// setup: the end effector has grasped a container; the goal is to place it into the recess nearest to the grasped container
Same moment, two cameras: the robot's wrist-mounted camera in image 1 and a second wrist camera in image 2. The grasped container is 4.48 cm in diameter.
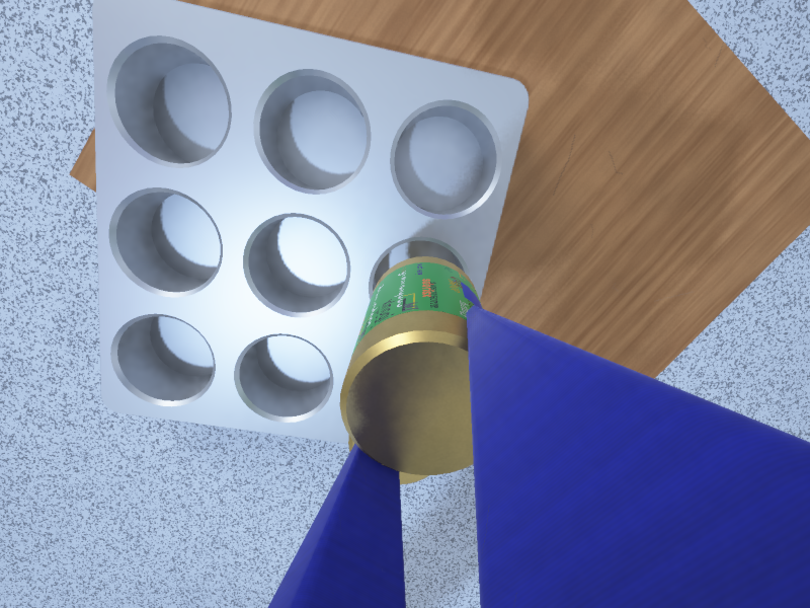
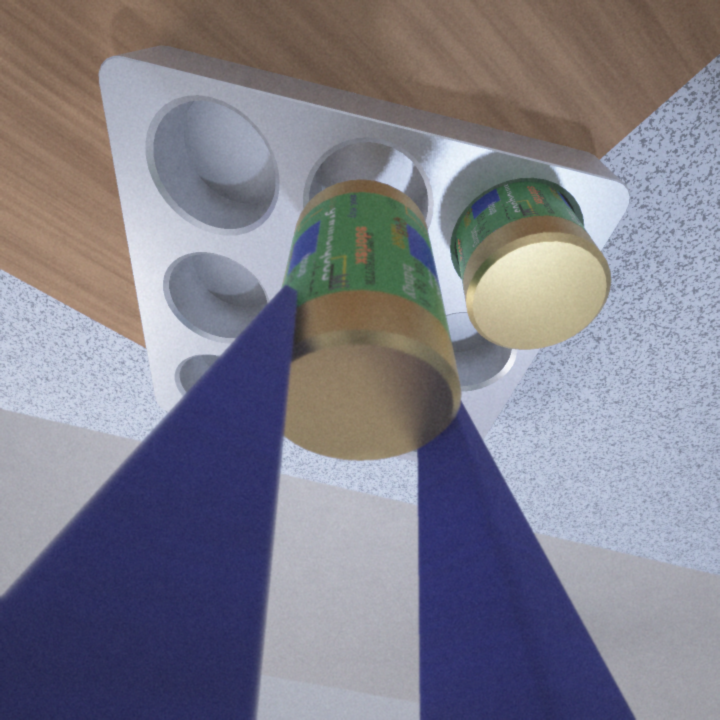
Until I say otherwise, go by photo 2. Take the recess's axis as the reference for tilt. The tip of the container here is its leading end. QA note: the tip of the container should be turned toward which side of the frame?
Right
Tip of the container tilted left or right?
Left
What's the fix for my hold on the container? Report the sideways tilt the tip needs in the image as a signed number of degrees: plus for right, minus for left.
6°
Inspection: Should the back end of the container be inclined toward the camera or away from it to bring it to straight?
The back end should be inclined 3° toward the camera.
